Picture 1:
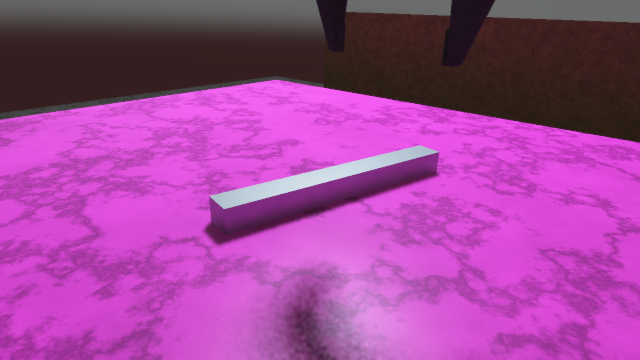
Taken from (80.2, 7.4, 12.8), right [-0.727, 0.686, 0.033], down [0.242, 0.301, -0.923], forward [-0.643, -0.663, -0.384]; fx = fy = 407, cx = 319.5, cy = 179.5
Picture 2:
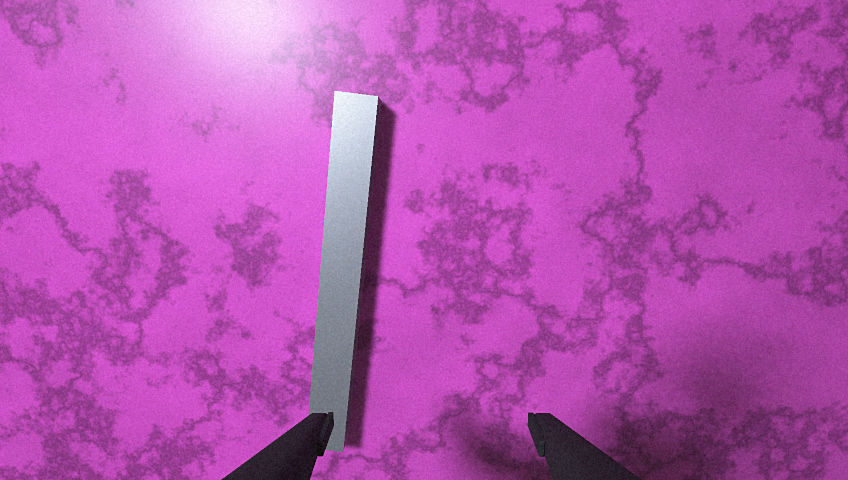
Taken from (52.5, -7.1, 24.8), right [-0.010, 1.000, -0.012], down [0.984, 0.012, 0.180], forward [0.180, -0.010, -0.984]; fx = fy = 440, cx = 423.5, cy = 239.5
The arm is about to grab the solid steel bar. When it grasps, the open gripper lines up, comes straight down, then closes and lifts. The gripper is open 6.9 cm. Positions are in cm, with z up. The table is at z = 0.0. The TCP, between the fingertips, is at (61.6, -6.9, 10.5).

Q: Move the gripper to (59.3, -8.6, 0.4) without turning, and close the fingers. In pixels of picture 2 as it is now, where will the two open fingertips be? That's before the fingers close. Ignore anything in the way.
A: (341, 279) and (462, 279)

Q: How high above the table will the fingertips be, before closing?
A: 0.4 cm

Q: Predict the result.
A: A finger hits the solid steel bar on the way in.

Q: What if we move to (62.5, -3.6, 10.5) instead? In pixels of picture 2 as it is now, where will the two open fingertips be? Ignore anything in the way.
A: (425, 444) and (618, 444)

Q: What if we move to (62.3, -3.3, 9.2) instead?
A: (433, 416) and (612, 416)

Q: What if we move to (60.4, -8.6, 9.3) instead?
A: (295, 370) and (477, 370)

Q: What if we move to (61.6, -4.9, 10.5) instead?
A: (390, 419) and (584, 419)

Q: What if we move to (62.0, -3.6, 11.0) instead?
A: (428, 440) and (628, 440)

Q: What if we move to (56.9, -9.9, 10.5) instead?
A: (244, 291) and (447, 290)

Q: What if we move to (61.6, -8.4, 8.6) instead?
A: (307, 390) and (480, 390)
